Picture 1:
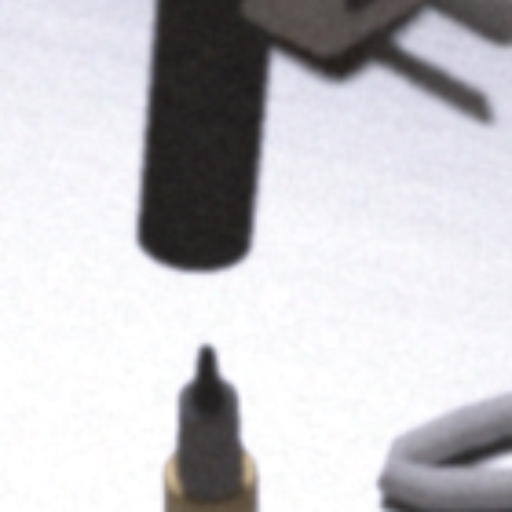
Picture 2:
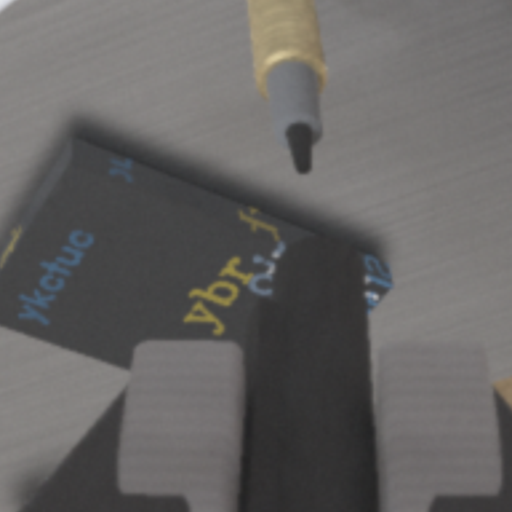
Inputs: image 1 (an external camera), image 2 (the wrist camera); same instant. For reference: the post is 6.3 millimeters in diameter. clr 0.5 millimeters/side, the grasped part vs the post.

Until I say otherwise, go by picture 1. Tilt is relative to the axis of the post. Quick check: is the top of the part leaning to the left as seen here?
No.
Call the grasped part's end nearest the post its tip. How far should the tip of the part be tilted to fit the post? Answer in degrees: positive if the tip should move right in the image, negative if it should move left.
+5.7°
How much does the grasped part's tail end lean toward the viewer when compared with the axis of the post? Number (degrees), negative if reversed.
-14.6
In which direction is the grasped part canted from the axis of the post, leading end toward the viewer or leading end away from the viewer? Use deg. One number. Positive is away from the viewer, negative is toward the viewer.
-14.6
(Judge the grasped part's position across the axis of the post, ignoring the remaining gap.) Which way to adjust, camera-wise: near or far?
Far.
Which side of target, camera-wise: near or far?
Near.
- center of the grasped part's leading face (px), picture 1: [193, 242]
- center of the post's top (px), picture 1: [206, 350]
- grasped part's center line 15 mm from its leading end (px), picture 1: [207, 92]
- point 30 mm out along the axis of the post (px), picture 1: [200, 115]
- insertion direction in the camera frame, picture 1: [0.00, 0.71, 0.70]
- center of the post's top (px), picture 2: [303, 168]
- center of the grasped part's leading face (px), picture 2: [319, 275]
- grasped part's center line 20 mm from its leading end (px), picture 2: [320, 381]
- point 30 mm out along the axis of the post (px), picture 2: [329, 365]
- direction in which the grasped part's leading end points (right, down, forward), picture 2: [0.03, -0.48, 0.88]
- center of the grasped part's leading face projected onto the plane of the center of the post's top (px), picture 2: [306, 178]
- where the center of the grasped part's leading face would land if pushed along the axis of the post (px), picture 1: [197, 363]
